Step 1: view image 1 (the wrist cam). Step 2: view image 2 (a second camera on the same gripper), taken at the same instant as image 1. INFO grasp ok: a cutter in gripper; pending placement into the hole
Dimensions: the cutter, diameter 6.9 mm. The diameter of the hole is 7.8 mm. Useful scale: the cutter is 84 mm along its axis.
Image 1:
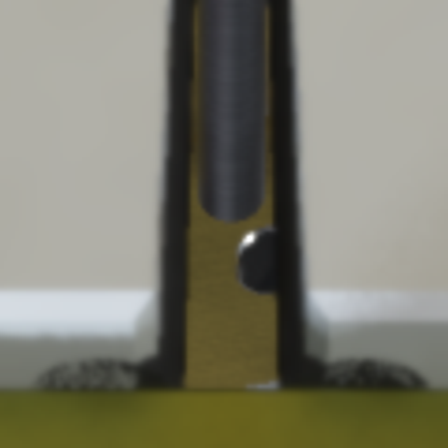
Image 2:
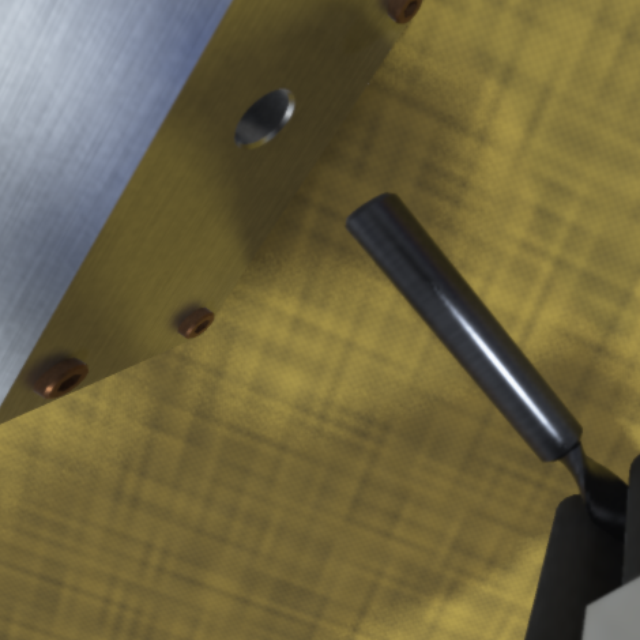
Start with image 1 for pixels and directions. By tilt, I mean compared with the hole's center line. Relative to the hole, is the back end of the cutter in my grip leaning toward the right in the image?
Yes

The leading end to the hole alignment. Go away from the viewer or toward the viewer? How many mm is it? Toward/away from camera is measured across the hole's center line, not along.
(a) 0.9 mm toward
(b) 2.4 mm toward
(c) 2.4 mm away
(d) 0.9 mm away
c

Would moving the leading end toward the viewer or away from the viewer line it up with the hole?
Away
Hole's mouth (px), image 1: x=270, y=259
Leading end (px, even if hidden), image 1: x=231, y=198
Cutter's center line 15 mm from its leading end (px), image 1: x=231, y=99
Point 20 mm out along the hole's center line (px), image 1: x=221, y=144
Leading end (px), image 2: x=367, y=205
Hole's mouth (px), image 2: x=265, y=119
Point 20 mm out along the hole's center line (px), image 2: x=412, y=233
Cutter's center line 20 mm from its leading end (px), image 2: x=478, y=341
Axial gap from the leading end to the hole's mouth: 14.9 mm
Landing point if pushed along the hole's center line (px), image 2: x=251, y=116
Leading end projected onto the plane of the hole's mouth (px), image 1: x=268, y=281

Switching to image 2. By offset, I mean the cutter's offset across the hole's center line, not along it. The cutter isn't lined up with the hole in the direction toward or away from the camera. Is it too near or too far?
Too near

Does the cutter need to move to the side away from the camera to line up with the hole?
Yes
